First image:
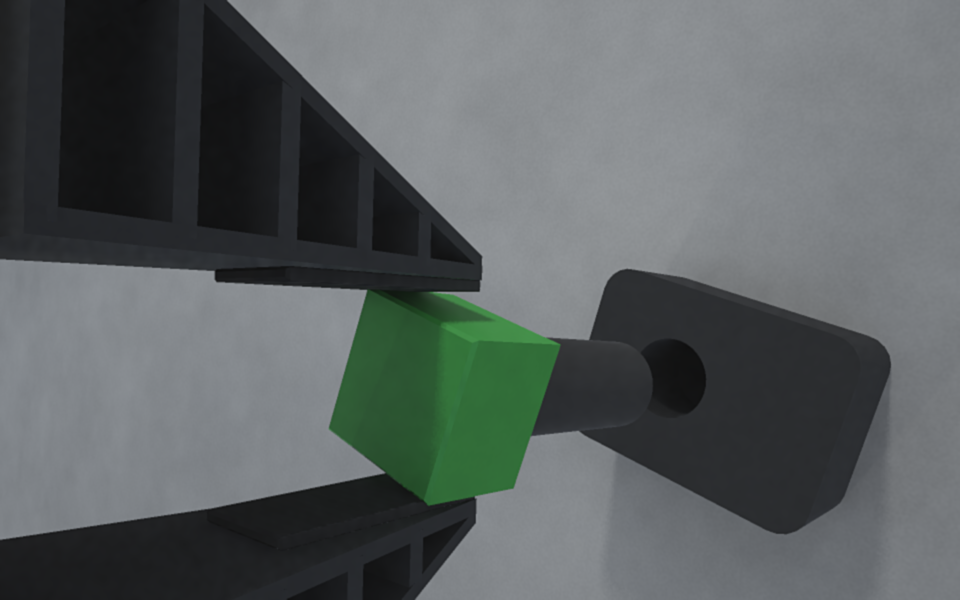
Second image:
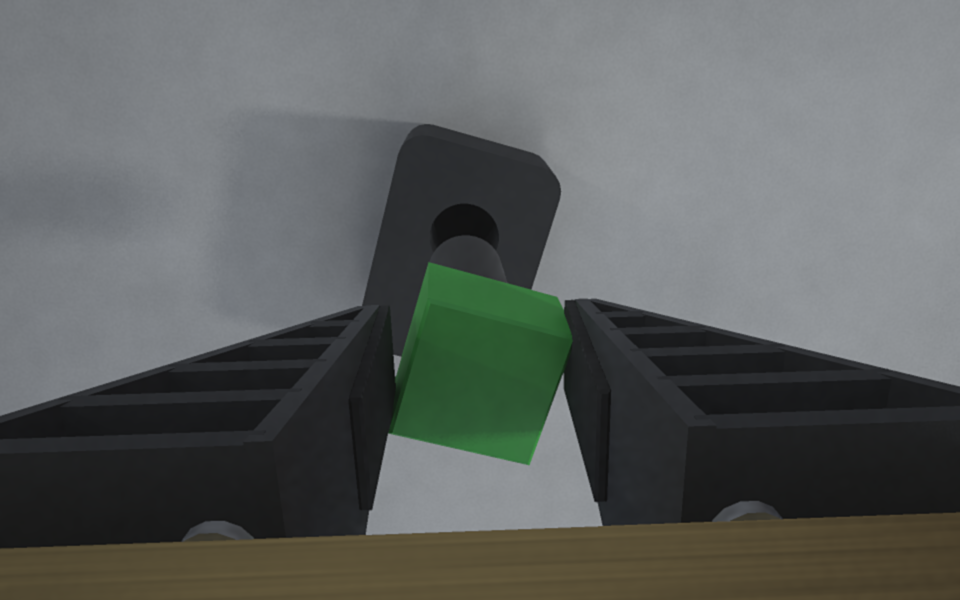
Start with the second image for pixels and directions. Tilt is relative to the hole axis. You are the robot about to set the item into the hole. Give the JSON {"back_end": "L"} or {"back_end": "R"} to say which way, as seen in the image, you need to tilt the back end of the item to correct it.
{"back_end": "L"}
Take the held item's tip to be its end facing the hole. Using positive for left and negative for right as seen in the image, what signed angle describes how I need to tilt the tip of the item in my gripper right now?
-2°
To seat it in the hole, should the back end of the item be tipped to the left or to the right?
left
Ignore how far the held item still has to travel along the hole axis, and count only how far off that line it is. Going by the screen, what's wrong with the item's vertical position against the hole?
It's low
